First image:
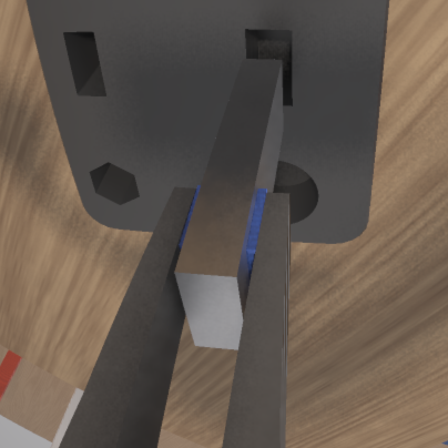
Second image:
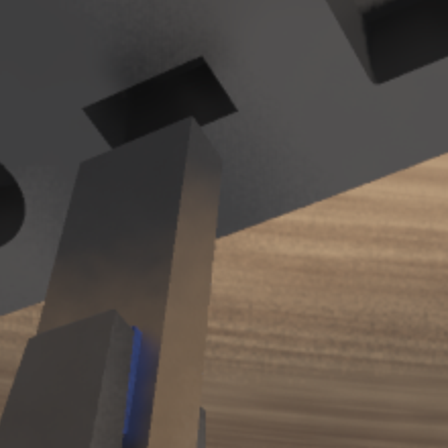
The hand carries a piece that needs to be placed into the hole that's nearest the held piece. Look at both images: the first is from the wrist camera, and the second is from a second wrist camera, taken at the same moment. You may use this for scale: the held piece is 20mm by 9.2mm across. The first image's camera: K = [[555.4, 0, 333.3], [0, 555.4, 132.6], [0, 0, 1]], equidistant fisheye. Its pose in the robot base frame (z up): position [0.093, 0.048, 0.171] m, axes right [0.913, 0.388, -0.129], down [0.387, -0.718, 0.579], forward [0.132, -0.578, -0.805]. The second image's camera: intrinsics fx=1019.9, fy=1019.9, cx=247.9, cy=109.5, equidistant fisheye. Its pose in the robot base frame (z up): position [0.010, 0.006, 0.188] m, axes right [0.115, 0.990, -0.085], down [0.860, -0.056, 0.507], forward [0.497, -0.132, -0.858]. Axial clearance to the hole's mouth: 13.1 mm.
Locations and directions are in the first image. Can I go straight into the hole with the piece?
Yes. It's lined up and straight, so push it straight in.
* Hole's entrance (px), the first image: [269, 68]
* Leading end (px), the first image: [263, 95]
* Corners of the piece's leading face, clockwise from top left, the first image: [242, 58], [281, 59], [283, 129], [247, 128]
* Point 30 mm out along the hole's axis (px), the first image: [252, 136]
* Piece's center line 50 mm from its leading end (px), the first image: [227, 250]
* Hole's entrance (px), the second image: [159, 109]
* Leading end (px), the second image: [150, 161]
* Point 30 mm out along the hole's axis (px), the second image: [136, 235]
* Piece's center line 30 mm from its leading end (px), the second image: [125, 304]
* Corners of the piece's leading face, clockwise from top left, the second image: [80, 162], [192, 115], [222, 159], [112, 203]
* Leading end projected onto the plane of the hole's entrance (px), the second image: [159, 111]
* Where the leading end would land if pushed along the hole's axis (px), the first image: [270, 69]
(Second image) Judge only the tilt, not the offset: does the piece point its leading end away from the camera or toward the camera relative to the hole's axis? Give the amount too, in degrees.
0°
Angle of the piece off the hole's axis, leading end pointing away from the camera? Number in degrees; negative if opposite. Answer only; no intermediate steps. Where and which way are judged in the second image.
0
